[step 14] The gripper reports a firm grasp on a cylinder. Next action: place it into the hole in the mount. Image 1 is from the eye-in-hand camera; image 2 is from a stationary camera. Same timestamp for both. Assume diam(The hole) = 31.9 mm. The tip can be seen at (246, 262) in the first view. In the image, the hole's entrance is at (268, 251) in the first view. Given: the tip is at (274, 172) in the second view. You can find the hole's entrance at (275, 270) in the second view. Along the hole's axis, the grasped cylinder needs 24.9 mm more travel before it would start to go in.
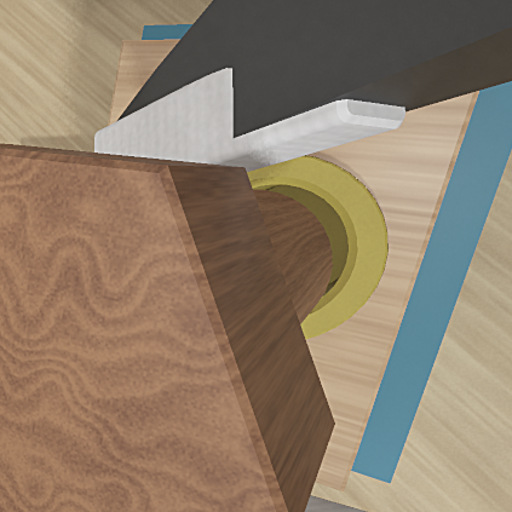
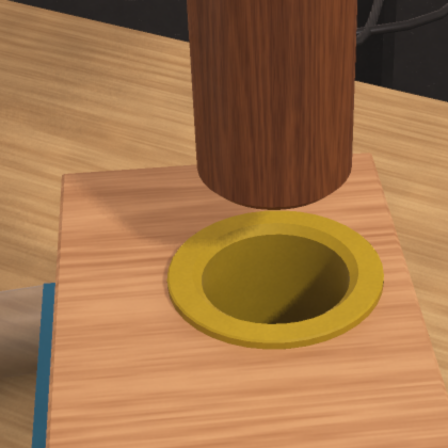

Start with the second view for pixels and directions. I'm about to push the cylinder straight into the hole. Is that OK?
Yes. It's lined up and straight, so slide it straight in.
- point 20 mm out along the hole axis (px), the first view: (250, 260)
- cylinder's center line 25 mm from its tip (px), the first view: (216, 277)
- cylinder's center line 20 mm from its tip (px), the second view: (273, 83)
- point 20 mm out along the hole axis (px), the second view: (273, 192)
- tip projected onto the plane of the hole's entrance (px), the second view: (276, 270)
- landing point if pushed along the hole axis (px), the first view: (269, 251)
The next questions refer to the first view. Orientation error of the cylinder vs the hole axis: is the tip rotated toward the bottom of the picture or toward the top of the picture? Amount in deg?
0 degrees
